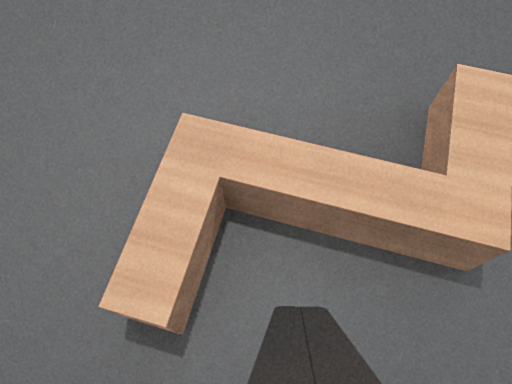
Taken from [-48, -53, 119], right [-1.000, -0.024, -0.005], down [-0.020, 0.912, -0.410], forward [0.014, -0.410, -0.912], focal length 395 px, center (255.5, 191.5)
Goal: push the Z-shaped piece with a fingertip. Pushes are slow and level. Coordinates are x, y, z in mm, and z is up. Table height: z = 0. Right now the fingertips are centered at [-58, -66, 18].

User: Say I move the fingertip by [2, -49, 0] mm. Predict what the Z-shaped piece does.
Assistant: It slides, and turns clockwise by about 15° (seen from above).
